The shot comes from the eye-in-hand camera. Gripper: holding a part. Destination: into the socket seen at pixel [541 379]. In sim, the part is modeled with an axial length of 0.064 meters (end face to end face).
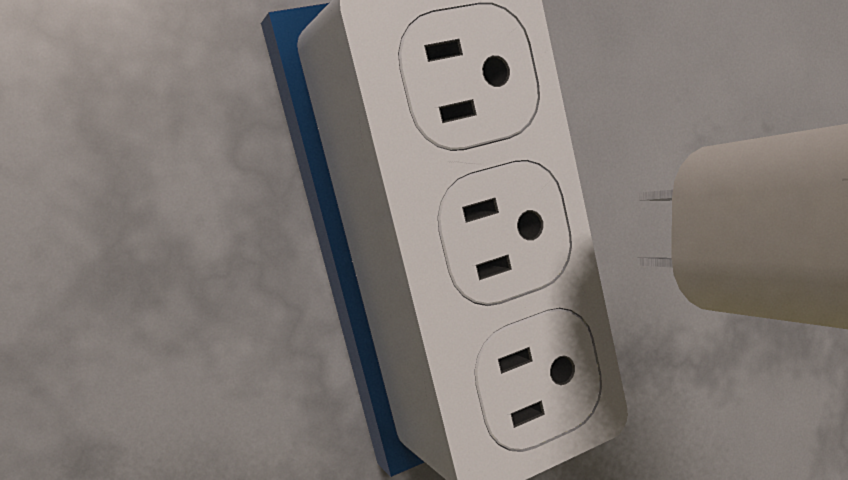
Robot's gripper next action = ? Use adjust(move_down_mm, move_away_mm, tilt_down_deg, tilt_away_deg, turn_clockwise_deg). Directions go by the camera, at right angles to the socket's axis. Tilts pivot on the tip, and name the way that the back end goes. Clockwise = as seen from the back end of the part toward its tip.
adjust(36.3, -8.1, 1, 2, -16)
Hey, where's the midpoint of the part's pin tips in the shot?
[670, 229]
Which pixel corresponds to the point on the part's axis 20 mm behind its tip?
[749, 228]
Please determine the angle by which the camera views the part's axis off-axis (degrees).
40
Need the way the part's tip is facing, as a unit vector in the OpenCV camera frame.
[-0.36, -0.01, 0.93]
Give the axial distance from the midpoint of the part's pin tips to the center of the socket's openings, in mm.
22.6
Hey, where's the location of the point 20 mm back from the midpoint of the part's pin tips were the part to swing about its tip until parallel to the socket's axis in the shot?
[752, 231]
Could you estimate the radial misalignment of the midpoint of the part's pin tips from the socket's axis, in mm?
37.2
